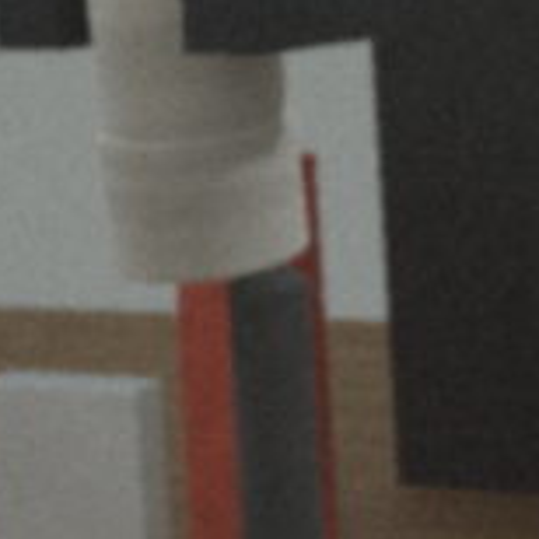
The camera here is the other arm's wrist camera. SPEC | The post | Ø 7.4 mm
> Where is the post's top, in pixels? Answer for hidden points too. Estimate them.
(266, 270)
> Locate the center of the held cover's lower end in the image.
(210, 254)
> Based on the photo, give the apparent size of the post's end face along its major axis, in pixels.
54 px
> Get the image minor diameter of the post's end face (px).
11 px
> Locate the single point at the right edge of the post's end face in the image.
(294, 267)
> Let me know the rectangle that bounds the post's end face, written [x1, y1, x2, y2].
[239, 264, 294, 275]
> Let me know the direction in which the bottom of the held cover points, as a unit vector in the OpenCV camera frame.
[0.10, 0.99, 0.04]
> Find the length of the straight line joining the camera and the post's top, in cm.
17.6 cm
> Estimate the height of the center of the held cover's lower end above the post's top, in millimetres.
2.3 mm
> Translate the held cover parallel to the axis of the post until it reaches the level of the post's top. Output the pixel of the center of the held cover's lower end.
(212, 281)
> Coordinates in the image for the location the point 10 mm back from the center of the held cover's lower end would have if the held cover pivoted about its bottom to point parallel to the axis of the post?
(203, 139)
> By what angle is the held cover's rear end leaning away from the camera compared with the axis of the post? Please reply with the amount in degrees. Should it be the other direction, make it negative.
-4
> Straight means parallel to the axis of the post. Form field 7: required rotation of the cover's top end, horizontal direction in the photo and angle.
Right, 3°
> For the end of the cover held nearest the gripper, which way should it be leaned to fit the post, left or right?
right
